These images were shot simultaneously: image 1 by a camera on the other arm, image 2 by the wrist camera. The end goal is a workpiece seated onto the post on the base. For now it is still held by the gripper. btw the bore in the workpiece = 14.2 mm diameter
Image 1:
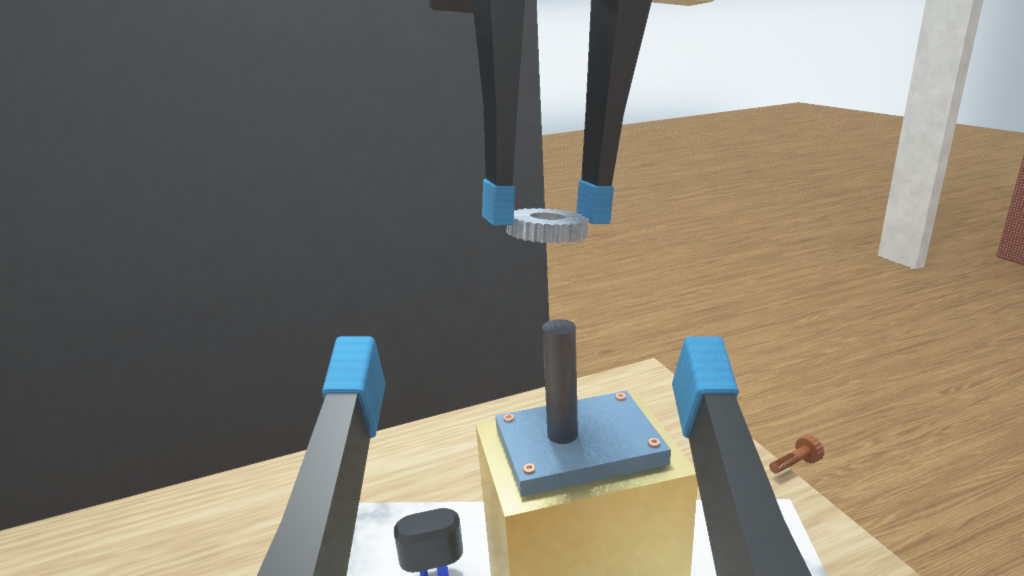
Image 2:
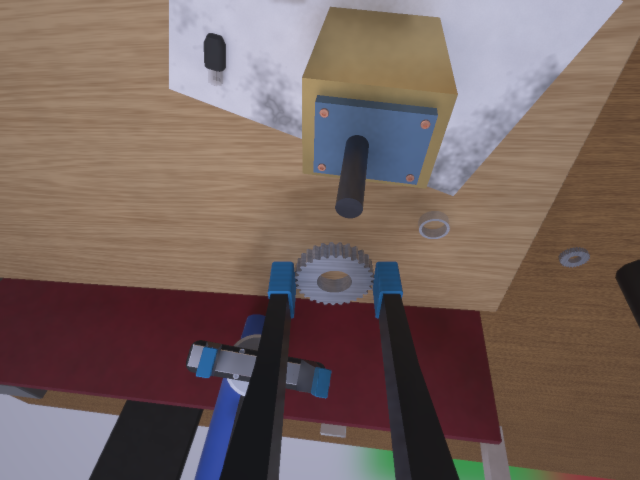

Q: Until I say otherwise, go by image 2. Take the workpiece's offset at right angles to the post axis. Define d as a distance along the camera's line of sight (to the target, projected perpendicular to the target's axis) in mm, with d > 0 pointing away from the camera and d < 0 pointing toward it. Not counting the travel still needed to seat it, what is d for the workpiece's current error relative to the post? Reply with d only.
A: -3

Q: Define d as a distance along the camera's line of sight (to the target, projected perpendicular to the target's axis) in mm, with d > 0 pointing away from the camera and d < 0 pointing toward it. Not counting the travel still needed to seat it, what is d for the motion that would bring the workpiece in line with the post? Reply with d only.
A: 3

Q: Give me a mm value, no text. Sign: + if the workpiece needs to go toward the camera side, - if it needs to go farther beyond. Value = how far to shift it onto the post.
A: -3

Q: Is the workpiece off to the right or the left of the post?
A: It's off to the left.

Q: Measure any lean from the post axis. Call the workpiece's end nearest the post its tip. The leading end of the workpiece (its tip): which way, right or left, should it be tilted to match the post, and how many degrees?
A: Right, 7.2°

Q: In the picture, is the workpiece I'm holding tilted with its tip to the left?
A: Yes

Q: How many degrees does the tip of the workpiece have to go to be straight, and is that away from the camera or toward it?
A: 4.3°, toward the camera

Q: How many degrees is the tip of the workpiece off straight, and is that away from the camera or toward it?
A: 4.3°, away from the camera
